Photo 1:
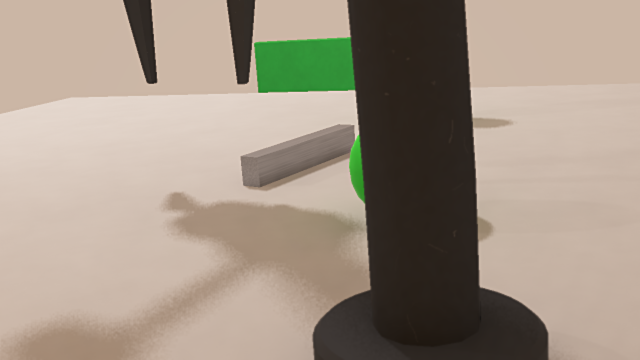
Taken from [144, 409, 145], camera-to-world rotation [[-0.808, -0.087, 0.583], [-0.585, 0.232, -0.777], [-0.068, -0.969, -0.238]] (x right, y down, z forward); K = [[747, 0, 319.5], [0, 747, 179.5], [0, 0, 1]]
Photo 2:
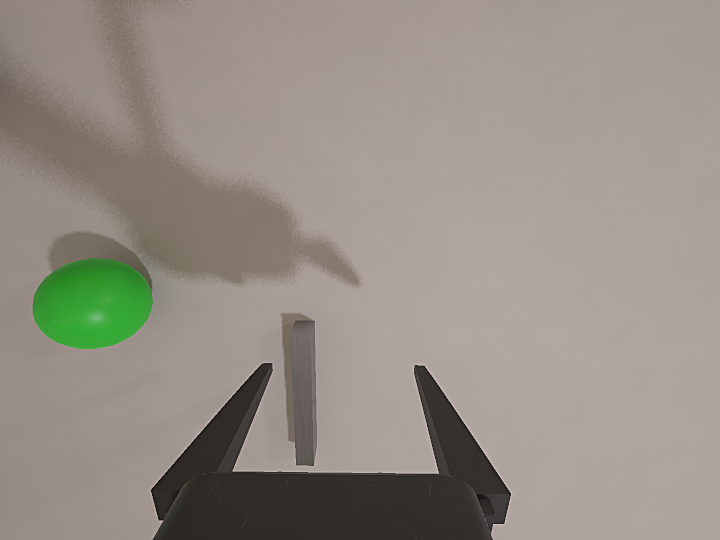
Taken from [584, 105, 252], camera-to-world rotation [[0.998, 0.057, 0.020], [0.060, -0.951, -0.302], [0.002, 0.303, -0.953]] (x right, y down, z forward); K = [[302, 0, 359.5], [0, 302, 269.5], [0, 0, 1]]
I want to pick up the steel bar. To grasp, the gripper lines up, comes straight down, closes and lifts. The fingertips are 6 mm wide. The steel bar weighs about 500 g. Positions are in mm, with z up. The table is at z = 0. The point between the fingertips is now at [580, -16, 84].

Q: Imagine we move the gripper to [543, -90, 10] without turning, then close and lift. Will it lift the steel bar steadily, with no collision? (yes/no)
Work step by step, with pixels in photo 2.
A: Open fingertips: [257, 384] and [353, 385]
Their height above the table: 10 mm
Way in: clear.
The fingers overlap it by 15 mm from their tips.
Width at the pads: 17 mm
Once gripped, the pads press on it head-on.
Weight: about 500 g
Center of mass: [305, 395], 11 mm horizontally from the middle of where it's gripped
The pads can hold that.
Answer: yes

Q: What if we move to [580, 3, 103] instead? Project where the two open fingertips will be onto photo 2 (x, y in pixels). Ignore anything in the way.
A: [262, 358] and [423, 361]

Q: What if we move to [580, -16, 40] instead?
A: [288, 332] and [404, 333]

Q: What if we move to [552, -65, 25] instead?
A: [260, 371] and [364, 373]

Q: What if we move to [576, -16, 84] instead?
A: [265, 366] and [407, 368]

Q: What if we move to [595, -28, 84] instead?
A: [295, 384] and [433, 385]

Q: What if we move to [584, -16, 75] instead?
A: [282, 358] and [417, 360]

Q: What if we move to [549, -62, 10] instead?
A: [261, 359] and [360, 360]
